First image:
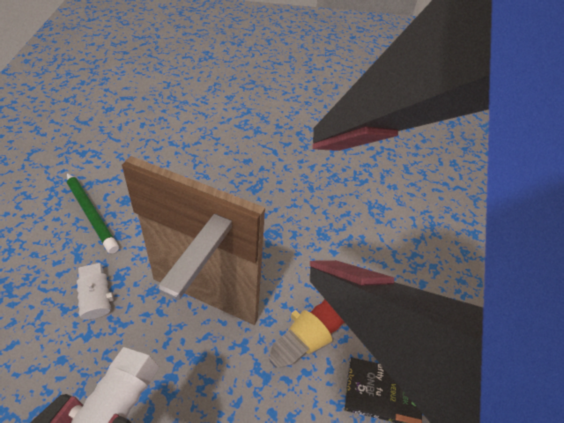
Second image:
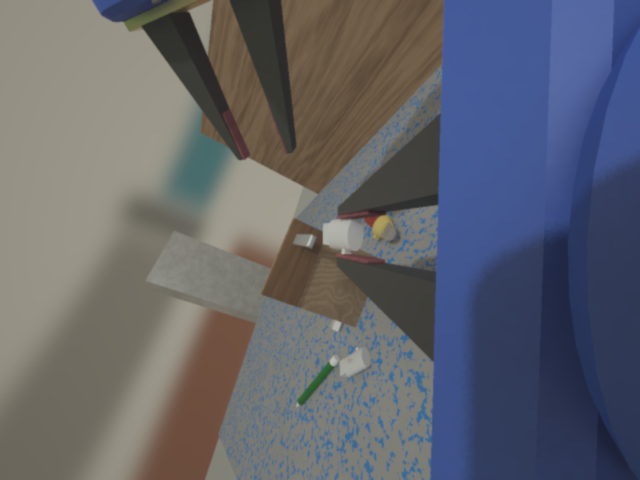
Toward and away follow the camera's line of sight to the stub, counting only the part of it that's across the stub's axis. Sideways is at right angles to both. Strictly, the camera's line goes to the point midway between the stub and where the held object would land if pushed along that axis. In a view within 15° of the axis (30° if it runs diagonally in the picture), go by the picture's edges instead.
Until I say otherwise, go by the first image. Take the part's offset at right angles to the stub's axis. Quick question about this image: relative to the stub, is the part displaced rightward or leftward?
It's displaced rightward.
